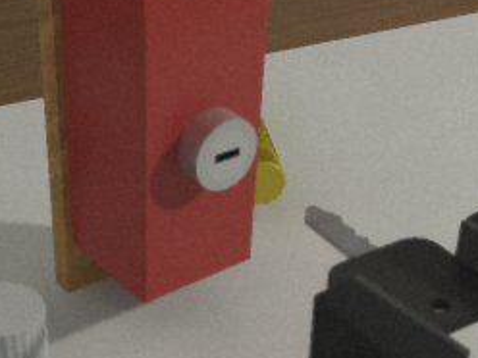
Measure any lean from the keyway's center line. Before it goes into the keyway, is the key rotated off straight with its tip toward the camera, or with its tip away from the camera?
It's rotated with its tip away from the camera.

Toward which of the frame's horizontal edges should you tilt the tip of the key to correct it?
Toward the bottom edge
